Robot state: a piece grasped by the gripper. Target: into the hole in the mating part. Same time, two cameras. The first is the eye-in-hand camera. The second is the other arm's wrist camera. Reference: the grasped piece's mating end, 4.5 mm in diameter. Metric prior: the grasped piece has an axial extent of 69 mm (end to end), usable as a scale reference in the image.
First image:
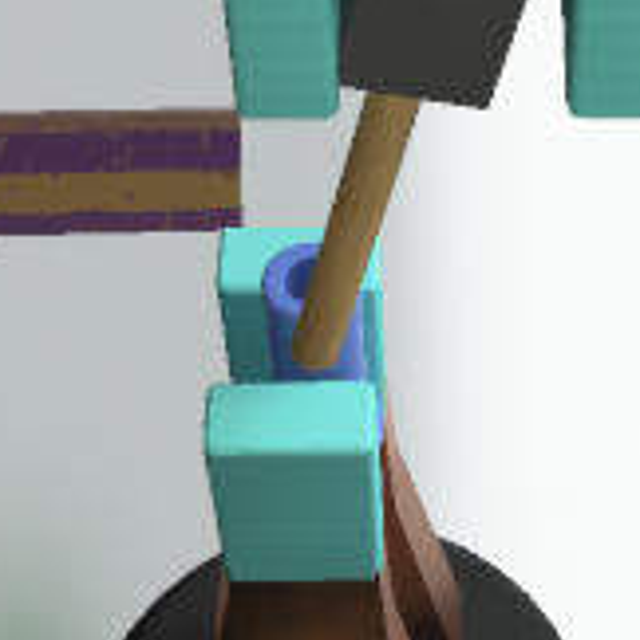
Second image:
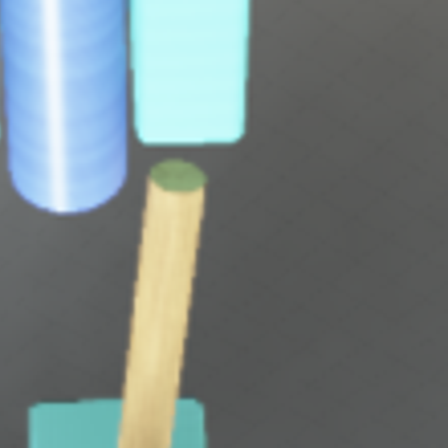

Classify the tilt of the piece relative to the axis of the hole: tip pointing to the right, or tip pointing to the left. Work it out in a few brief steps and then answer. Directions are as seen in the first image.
Tip at [314, 351]
30 mm back along its center line: [384, 128]
If it were straight, that would be at [295, 151]
The difference has a component of 91.5 px to the right
At about 12.3 px/mm, that's 91.5 / 12.3 = 7.4 mm
Its back end leans asin(7.4 / 30) = 14° that way, so its tip points to the left
Answer: left

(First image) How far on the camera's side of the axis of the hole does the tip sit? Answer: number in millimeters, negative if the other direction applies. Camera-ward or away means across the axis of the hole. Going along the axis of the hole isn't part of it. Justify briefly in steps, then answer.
The first image: tip at [314, 351], hole at [310, 278]
The second image: tip at [177, 177], hole at [68, 169]
Let g be the gap along the axis, d the offset away from the first image's camera, and s the offset to the right in the first image
s ≈ -0.3 mm
In the first image it looks -6.7 mm out along the axis: 0.57 g + 0.82 d = -6.7
In the second image it looks 1.0 mm out along the axis: 0.64 g - 0.09 d + 0.76 s = 1.0
Solving: g = 0.7 mm, d = -8.7 mm
Answer: 8.7

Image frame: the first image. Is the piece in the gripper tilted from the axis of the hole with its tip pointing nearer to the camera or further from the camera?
nearer

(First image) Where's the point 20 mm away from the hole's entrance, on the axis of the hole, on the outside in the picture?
[298, 148]

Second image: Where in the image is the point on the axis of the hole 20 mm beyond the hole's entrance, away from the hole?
[75, 315]

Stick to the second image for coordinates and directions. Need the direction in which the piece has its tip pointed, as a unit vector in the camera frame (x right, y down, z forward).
[0.09, -0.83, -0.55]

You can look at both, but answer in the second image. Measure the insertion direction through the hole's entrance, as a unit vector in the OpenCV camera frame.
[-0.01, -0.67, -0.74]

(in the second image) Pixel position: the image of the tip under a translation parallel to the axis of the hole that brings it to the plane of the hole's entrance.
[177, 171]

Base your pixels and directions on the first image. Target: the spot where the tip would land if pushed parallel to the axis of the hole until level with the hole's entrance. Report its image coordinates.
[314, 356]
